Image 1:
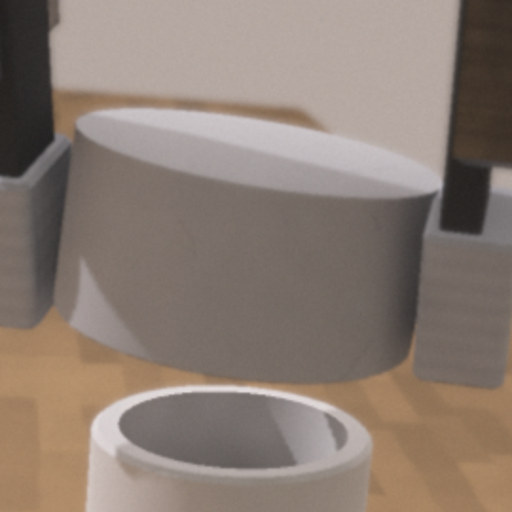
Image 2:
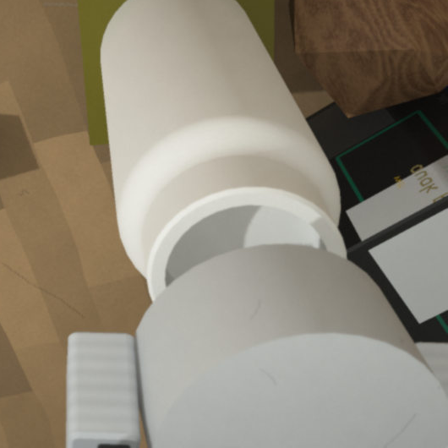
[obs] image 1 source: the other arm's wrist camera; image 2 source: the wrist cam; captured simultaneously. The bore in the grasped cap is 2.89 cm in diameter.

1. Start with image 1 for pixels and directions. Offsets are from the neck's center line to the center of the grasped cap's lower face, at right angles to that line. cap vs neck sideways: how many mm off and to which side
1 mm, left
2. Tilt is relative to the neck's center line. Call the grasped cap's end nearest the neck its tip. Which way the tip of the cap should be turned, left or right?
It should be turned to the right.
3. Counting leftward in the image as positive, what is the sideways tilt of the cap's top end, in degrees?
-4°
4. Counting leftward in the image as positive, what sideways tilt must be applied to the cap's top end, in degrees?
4°
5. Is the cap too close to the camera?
Yes.
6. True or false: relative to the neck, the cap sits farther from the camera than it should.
False
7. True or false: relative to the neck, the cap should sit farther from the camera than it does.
True
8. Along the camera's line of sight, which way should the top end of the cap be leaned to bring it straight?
Away from the camera
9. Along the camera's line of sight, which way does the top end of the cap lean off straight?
Toward the camera
